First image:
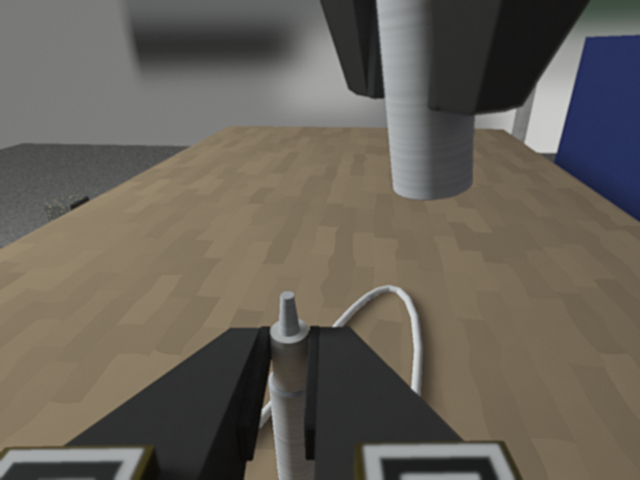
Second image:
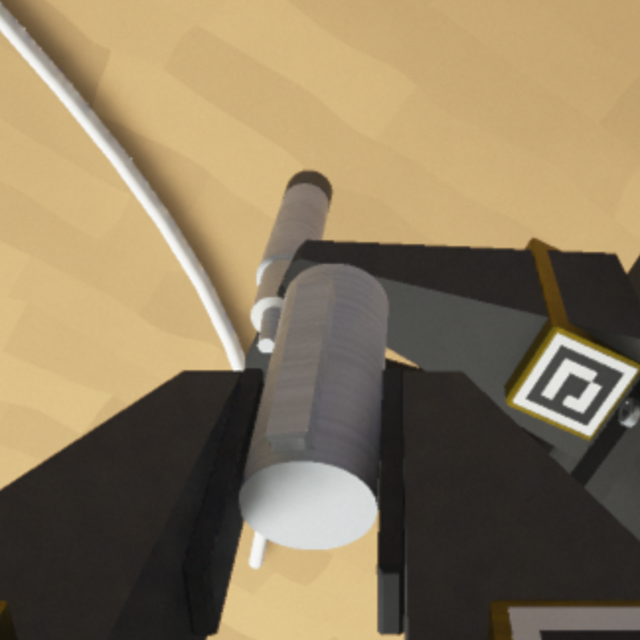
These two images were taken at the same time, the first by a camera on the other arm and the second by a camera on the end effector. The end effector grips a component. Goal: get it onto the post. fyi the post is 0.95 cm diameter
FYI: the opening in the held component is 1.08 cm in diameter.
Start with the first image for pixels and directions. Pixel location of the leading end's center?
x=432, y=185
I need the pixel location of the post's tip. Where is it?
x=287, y=294
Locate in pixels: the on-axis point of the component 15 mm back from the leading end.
x=429, y=97
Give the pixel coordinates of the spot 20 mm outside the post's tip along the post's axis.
x=281, y=207
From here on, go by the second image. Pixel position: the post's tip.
x=266, y=346
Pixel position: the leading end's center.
x=336, y=303
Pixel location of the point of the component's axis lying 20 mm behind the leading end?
x=320, y=419
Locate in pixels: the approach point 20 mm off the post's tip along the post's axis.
x=245, y=421
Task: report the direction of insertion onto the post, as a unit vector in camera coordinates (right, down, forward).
[0.00, -0.39, 0.92]
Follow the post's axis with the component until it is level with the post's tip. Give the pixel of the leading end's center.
x=348, y=224
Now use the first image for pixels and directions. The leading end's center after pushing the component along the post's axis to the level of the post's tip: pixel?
x=418, y=302
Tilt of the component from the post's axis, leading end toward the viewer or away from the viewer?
Away
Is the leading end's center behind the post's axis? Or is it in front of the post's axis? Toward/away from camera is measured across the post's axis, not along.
In front
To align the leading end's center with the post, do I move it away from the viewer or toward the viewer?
Away
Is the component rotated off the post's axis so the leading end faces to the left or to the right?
Right
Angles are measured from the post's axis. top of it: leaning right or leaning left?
left
